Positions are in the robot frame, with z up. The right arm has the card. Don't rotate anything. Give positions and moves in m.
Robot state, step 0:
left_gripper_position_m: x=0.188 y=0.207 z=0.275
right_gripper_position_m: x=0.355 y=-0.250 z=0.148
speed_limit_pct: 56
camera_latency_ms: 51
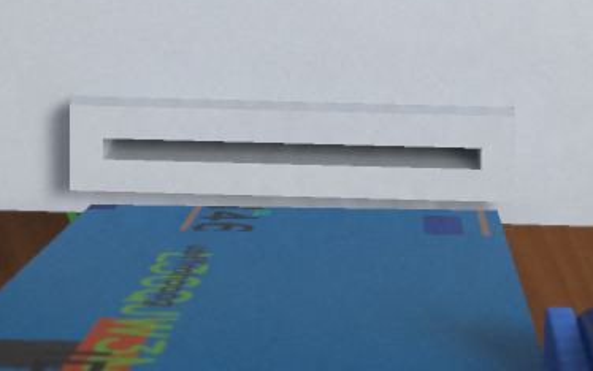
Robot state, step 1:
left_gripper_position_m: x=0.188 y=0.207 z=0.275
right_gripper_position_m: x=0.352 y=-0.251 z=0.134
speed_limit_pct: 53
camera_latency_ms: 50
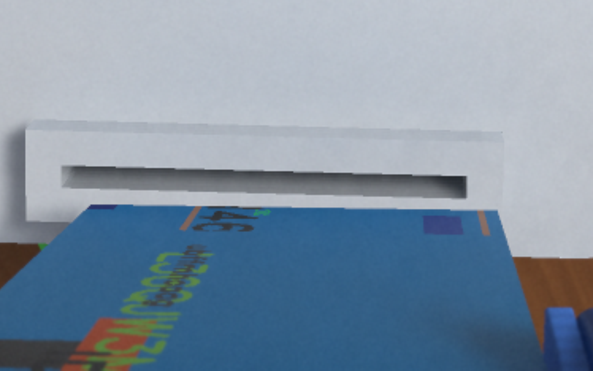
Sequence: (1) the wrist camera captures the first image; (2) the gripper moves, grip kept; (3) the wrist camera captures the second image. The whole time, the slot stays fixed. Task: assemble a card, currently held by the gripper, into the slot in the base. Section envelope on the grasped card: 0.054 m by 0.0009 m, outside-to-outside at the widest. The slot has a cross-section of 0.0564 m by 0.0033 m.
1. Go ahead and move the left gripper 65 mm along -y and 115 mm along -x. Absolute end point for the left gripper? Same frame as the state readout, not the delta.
x=0.073 y=0.142 z=0.275
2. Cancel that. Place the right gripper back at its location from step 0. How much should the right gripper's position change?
x=0.003 y=0.001 z=0.014
